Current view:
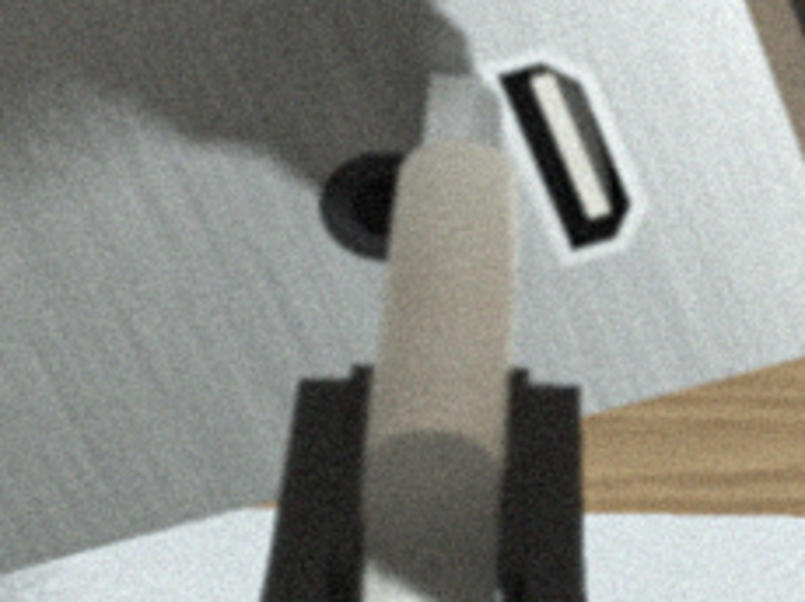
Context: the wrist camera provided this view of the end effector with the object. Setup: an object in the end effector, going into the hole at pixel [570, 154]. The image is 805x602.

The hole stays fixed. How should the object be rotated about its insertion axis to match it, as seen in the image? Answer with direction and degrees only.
counterclockwise 21 degrees

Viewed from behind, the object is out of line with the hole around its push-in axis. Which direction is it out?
Clockwise

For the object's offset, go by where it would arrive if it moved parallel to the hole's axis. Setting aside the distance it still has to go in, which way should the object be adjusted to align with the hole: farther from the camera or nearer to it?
Nearer

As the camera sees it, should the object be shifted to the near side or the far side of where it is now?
the near side

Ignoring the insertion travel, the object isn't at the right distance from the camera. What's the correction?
Bring it closer to the camera.

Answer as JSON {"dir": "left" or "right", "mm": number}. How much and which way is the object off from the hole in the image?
{"dir": "left", "mm": 6.6}

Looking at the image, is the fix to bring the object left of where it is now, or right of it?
The fix is to bring it right.
